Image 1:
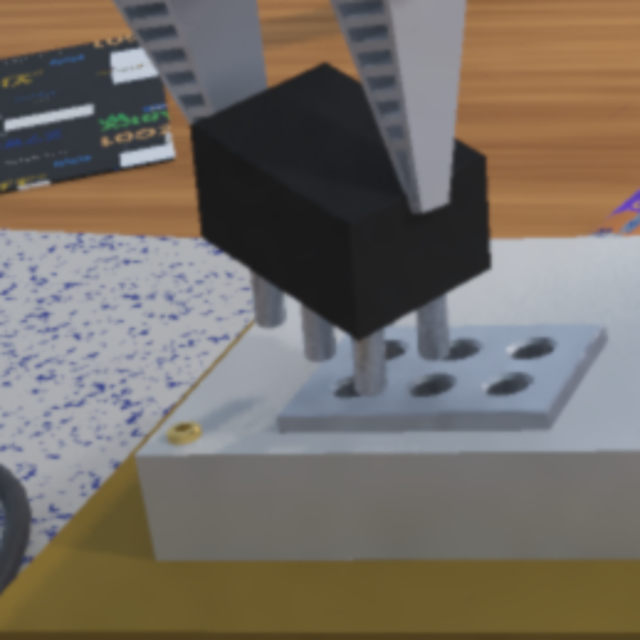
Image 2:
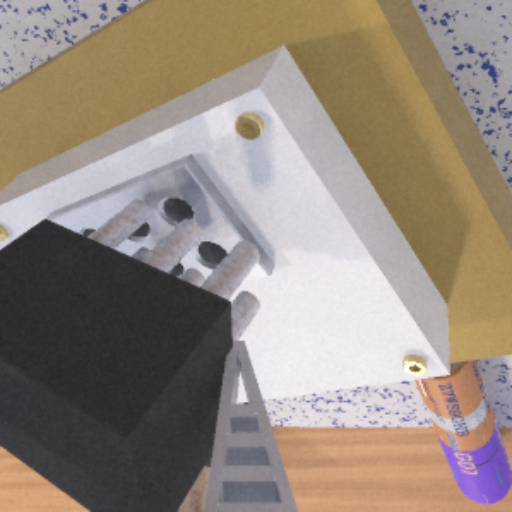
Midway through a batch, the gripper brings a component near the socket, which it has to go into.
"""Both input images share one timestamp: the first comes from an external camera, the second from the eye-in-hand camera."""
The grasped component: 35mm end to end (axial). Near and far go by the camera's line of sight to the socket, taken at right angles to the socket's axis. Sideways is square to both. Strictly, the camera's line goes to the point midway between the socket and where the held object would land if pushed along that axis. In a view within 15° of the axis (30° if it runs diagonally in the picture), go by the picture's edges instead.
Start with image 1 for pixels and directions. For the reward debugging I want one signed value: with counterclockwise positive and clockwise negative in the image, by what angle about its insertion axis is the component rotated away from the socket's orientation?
-32°
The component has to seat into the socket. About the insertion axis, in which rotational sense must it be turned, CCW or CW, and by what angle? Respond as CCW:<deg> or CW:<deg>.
CCW:32
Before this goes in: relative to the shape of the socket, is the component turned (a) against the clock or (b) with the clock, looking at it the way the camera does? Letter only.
b
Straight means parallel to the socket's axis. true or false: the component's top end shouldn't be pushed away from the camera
false
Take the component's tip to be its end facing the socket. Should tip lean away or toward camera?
toward
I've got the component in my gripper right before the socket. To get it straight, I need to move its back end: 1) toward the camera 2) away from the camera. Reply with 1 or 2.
2
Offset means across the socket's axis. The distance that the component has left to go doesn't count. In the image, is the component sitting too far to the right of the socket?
No
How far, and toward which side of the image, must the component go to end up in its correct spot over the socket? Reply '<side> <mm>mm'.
right 13mm
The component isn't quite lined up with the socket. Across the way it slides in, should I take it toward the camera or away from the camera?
toward
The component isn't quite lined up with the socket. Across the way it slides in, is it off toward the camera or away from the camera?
away
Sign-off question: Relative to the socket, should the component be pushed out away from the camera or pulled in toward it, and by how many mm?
In toward the camera, 6 mm
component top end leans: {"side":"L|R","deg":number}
{"side":"R","deg":5}
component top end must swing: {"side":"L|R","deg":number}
{"side":"L","deg":5}
